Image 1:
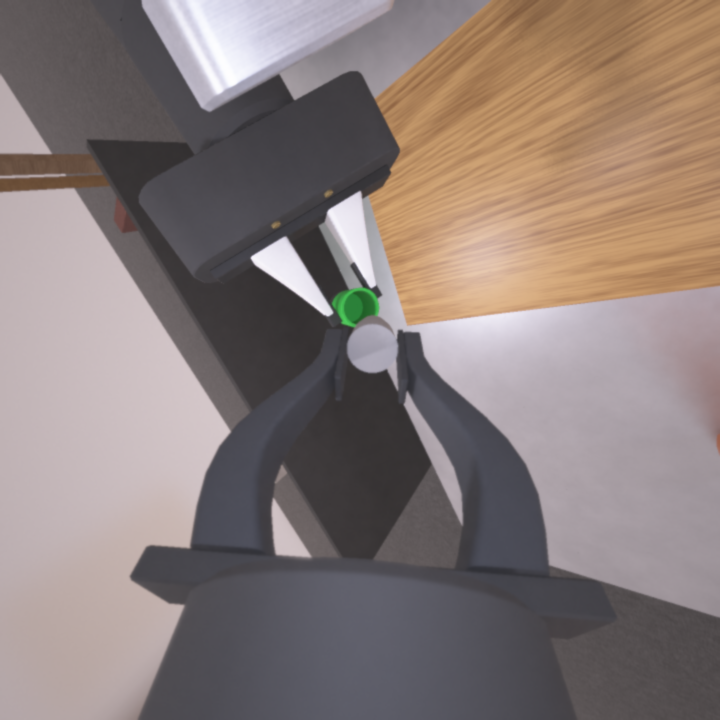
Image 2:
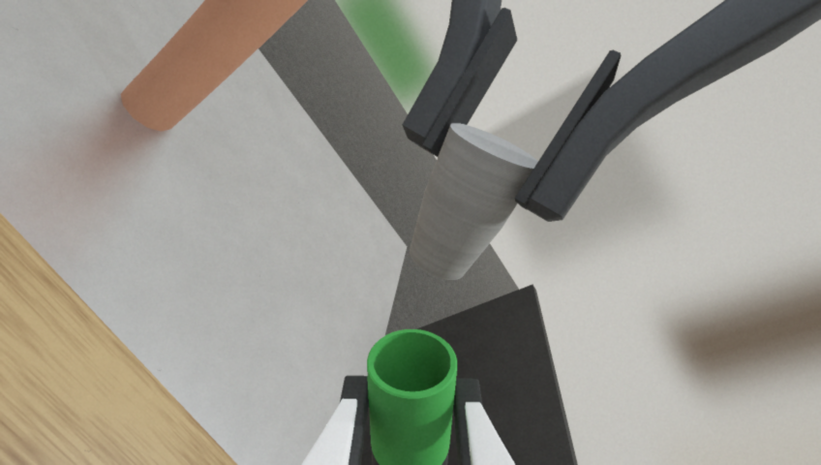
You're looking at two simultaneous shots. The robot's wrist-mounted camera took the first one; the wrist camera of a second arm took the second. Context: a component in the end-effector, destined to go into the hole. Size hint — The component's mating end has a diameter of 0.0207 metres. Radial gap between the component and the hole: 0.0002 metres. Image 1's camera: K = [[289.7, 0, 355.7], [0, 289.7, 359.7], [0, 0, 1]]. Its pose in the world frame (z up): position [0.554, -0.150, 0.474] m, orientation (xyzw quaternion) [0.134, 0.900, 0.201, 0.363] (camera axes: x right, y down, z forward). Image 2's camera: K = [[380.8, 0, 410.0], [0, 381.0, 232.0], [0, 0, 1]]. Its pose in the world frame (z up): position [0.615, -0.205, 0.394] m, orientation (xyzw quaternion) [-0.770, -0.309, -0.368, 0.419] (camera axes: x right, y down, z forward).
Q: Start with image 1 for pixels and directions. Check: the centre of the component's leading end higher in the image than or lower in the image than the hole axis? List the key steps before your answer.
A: Tip at (373, 329), hole at (360, 308)
Gap along the axis ≈ 25.7 mm
Pushed straight in, it lands at (360, 326)
Its miss has a component of 18.4 px toward the bottom of the picture
Scale that way ≈ 1.64 px/mm
Offset = 18.4 / 1.64 = 11.2 mm
Answer: Lower

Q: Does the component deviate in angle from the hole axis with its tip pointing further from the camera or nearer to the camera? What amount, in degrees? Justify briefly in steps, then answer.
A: Tip at (373, 329)
30 mm back along its center line: (372, 347)
If it were straight, that would be at (393, 335)
The difference has a component of 17.8 px nearer to the camera
At about 2.15 px/mm, that's 17.8 / 2.15 = 8.3 mm
Its back end leans asin(8.3 / 30) = 16° that way, so its tip points further from the camera
Answer: Further, 16°

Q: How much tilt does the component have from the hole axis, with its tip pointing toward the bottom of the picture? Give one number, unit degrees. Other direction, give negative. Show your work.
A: Tip at (373, 329)
30 mm back along its center line: (372, 347)
If it were straight, that would be at (393, 335)
The difference has a component of 14.7 px toward the bottom of the picture
At about 2.28 px/mm, that's 14.7 / 2.28 = 6.4 mm
Its back end leans asin(6.4 / 30) = 12° that way, so its tip points toward the top of the picture
Answer: -12
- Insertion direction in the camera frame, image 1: [-0.25, -0.18, 0.95]
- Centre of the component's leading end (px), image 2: (437, 260)
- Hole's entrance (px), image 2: (412, 359)
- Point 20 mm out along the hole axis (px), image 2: (413, 300)
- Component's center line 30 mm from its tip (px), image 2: (489, 156)
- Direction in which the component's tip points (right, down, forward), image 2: [-0.36, 0.81, 0.45]
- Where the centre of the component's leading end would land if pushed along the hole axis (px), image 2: (433, 334)
